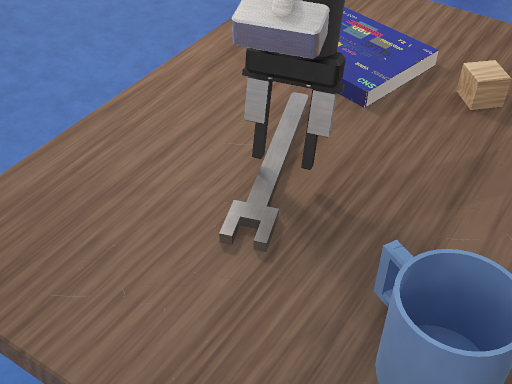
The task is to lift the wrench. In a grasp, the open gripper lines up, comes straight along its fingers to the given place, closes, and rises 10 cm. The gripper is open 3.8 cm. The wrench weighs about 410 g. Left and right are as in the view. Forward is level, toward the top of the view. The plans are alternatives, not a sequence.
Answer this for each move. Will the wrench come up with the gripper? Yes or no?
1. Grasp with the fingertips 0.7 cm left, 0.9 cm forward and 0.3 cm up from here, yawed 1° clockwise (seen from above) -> No
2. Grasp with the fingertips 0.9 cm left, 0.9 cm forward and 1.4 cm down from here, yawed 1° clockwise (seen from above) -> Yes
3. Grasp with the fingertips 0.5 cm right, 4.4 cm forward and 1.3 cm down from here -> Yes
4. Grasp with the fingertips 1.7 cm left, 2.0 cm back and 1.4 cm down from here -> Yes
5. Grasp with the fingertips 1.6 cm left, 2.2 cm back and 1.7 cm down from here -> Yes
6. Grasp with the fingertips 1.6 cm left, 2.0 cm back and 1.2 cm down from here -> Yes
